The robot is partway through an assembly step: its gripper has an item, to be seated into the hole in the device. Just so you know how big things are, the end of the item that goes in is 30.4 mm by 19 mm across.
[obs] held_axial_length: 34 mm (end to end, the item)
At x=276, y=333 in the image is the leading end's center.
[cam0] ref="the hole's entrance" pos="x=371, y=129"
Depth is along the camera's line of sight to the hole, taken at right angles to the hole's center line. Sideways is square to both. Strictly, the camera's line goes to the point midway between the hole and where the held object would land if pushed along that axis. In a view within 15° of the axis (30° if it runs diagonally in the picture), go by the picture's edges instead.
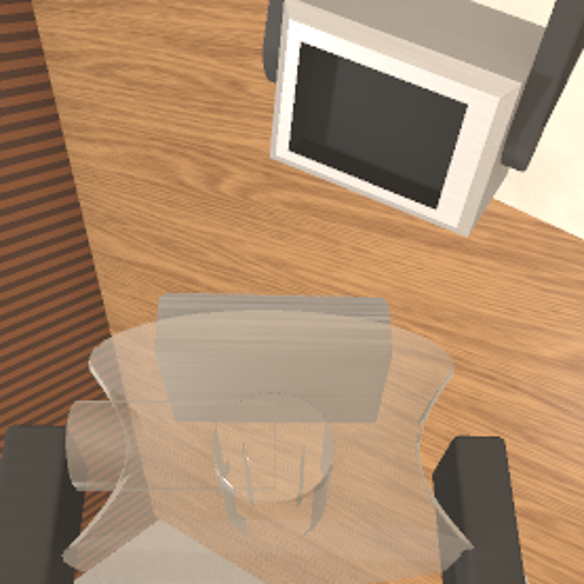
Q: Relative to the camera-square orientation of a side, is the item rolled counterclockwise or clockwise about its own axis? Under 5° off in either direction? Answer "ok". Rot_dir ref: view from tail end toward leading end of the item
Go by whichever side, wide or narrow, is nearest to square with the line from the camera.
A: ok
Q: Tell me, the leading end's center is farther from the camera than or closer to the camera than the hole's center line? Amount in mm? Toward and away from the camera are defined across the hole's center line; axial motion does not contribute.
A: 6.9 mm farther
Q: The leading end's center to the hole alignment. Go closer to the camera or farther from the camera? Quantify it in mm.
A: 6.9 mm closer
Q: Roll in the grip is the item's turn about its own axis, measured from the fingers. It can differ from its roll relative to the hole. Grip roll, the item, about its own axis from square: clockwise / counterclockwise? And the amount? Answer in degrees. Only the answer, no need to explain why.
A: 3° counterclockwise
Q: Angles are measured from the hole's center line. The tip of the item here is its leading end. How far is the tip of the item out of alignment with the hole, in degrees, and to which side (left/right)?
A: 32 degrees, left
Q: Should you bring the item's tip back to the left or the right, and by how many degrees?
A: The right, 32°
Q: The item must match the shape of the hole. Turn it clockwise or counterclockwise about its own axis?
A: Clockwise
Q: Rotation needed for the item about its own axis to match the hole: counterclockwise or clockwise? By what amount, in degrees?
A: 3° clockwise
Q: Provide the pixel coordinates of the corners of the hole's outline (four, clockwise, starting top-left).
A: x=300, y=41, x=468, y=104, x=436, y=210, x=288, y=150
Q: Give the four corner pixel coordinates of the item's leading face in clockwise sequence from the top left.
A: x=166, y=292, x=382, y=297, x=368, y=368, x=183, y=366
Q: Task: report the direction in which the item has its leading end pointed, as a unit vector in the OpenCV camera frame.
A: [-0.04, -0.91, 0.42]
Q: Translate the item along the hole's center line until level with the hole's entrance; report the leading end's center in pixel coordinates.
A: x=389, y=199
